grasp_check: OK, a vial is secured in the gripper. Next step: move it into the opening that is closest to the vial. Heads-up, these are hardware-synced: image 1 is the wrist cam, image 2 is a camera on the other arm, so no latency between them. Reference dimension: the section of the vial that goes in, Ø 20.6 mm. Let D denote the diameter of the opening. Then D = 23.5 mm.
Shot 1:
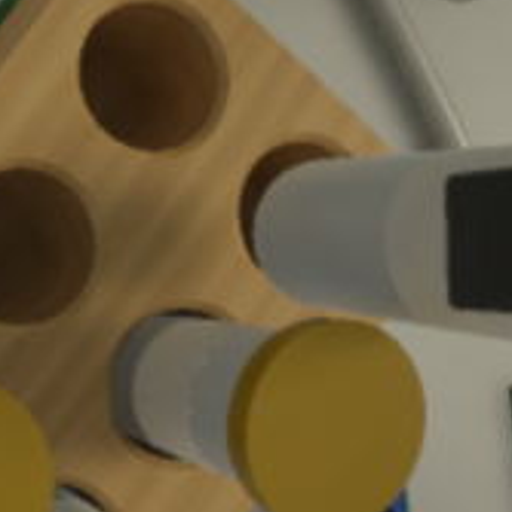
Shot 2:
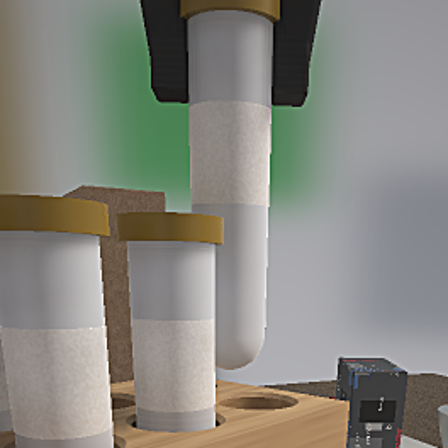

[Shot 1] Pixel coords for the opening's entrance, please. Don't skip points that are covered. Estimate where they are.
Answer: (306, 214)
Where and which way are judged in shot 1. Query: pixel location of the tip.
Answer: (291, 233)
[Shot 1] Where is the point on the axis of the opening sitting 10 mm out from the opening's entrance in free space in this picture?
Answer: (337, 212)
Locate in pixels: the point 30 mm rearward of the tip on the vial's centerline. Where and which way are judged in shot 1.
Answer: (398, 237)
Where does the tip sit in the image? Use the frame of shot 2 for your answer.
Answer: (229, 368)
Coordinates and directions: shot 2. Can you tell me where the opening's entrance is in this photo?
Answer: (255, 400)
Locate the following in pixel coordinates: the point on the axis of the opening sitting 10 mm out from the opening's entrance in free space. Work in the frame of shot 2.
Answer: (256, 367)
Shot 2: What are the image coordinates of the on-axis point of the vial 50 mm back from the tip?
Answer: (229, 175)
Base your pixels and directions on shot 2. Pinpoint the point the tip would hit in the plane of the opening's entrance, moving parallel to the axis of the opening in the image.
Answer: (229, 402)
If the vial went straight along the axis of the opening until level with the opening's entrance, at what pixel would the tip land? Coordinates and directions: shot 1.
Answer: (262, 234)
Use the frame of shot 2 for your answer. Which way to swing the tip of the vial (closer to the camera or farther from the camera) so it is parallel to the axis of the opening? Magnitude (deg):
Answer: Closer, 2 degrees
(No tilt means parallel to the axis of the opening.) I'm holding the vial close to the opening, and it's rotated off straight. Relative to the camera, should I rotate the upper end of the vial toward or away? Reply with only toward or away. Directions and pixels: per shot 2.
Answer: away
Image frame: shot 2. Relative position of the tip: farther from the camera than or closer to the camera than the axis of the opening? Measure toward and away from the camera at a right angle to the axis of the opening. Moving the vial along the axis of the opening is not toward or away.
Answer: Closer
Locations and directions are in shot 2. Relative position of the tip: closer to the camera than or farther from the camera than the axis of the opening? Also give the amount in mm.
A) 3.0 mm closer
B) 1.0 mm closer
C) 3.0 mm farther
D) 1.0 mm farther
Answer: A
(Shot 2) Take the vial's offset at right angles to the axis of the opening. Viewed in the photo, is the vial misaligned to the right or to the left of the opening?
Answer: Left
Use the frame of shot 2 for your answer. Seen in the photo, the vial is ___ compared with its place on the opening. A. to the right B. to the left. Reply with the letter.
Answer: B
